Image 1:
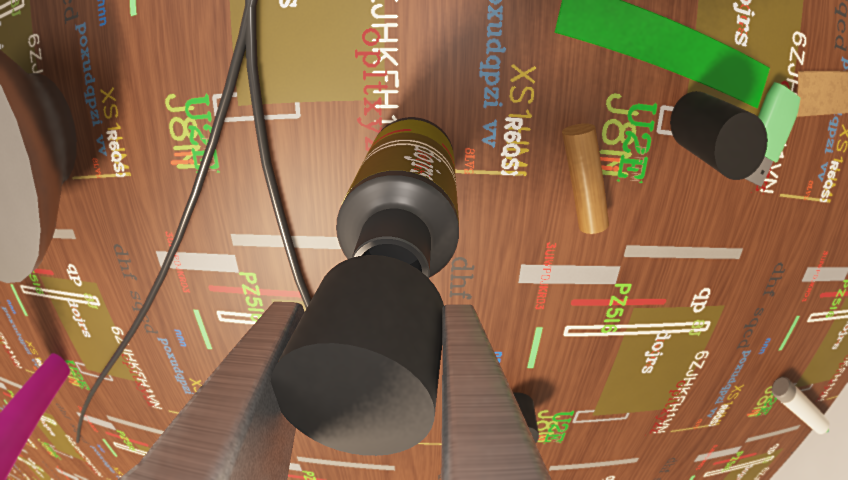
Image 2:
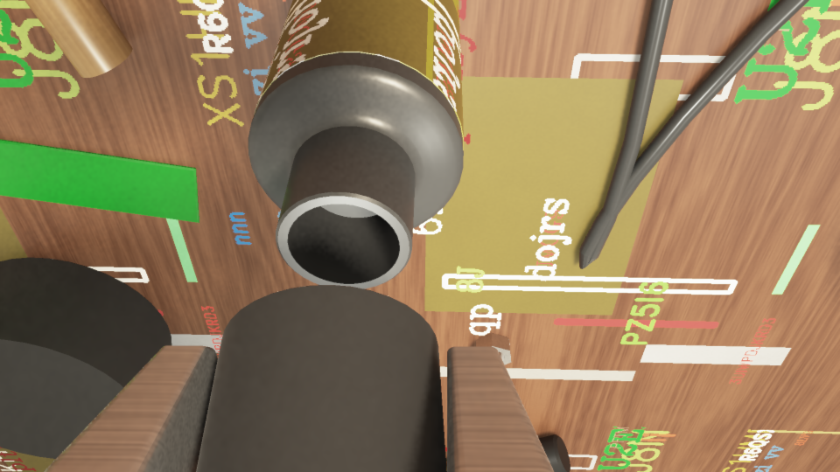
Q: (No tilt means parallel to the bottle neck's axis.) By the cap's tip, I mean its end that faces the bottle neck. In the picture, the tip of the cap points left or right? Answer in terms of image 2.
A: left
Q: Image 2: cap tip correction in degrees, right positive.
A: 4
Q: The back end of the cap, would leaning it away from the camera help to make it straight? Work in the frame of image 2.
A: No
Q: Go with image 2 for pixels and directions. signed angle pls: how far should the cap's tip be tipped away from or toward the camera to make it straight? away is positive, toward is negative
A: +2°
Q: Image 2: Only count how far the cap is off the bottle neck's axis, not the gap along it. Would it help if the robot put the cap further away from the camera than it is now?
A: No
